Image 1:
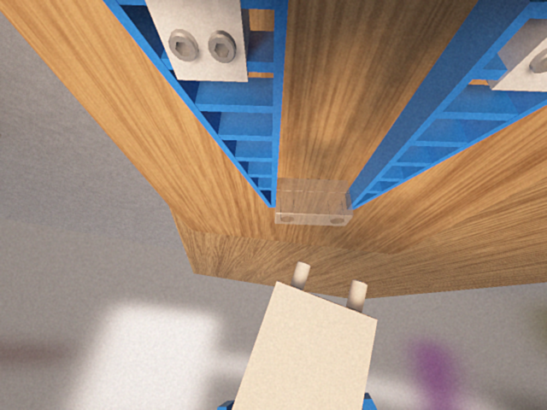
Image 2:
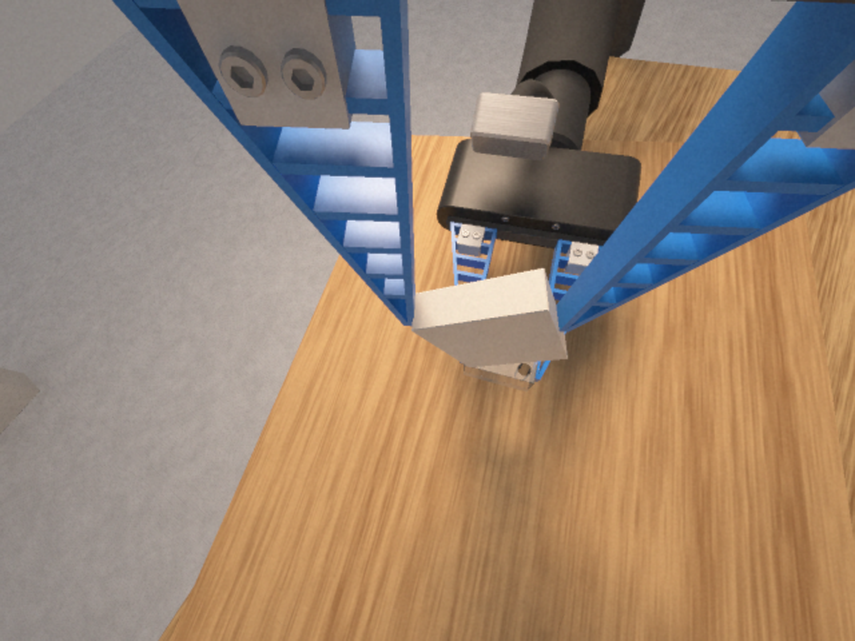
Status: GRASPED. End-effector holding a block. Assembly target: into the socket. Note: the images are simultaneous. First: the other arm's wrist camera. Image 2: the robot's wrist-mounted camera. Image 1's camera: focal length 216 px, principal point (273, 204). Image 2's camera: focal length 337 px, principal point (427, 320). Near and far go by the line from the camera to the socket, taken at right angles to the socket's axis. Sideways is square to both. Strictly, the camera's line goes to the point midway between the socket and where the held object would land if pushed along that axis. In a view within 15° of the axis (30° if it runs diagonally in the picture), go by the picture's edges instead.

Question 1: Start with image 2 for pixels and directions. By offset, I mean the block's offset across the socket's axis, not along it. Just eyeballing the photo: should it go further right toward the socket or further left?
It should go further left.
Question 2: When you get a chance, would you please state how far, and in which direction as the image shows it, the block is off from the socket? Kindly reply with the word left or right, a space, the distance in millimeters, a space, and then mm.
right 8.2 mm
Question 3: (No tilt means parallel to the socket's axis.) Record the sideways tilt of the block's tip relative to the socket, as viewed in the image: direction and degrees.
Right, 17°
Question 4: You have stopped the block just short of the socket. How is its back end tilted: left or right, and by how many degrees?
Left, 17°
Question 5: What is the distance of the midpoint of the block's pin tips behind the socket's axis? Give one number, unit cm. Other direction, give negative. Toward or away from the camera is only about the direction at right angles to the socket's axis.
-0.07
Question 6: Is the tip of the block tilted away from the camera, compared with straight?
Yes
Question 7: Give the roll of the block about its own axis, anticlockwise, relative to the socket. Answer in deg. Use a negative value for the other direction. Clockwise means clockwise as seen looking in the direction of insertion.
15
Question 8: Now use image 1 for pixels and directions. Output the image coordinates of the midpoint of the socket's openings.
(312, 220)
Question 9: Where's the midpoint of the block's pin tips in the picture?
(330, 272)
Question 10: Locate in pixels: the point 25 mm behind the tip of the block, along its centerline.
(317, 323)
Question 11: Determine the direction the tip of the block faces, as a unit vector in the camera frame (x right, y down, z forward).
[0.35, -0.87, 0.34]
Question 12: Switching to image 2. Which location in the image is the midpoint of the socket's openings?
(500, 363)
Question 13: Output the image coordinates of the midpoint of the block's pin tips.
(520, 355)
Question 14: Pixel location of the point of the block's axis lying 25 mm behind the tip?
(509, 342)
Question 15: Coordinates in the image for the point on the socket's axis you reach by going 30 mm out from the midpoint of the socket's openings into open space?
(506, 346)
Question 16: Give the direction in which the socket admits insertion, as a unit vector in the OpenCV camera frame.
[0.10, 0.40, 0.91]
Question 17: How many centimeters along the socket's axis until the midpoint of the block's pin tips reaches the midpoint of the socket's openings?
2.80 cm
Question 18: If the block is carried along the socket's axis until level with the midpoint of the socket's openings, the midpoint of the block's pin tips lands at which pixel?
(513, 370)
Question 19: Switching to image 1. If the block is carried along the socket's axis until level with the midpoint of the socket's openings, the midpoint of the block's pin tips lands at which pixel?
(325, 222)
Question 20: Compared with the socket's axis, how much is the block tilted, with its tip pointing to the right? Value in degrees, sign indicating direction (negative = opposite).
21
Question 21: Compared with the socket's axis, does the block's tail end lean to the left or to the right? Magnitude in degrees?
21° left
